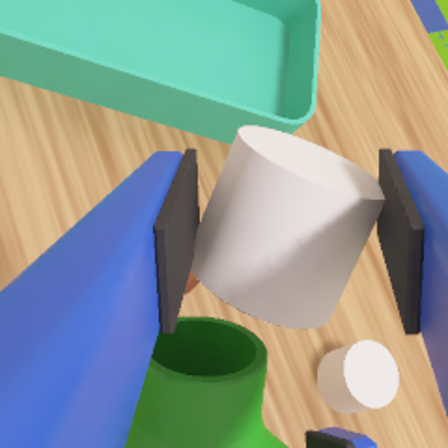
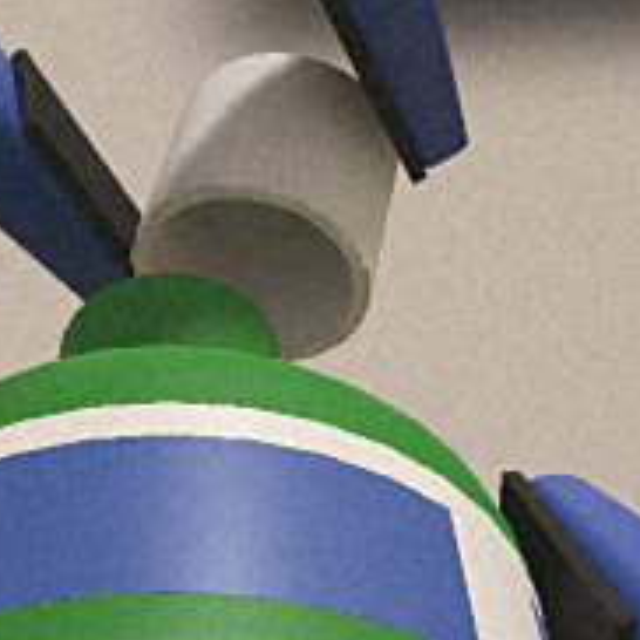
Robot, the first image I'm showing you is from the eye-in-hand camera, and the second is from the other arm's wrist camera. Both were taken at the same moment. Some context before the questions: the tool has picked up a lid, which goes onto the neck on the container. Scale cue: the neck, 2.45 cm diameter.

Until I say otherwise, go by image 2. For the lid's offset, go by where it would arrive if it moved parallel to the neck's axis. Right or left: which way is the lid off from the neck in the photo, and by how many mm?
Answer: Right, 10 mm
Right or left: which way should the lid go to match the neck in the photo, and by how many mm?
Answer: Left, 10 mm
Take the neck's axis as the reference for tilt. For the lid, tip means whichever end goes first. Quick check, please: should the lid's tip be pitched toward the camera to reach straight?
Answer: Yes
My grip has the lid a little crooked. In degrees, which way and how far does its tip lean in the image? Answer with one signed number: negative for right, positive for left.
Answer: 14°
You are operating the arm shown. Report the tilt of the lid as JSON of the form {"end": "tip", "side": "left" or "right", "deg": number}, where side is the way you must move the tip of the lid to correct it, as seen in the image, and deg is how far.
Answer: {"end": "tip", "side": "right", "deg": 14}
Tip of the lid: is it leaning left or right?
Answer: Left.
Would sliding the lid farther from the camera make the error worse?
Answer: No
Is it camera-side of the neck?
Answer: Yes.
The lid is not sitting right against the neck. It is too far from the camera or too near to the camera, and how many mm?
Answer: Too near to the camera, by 1 mm.
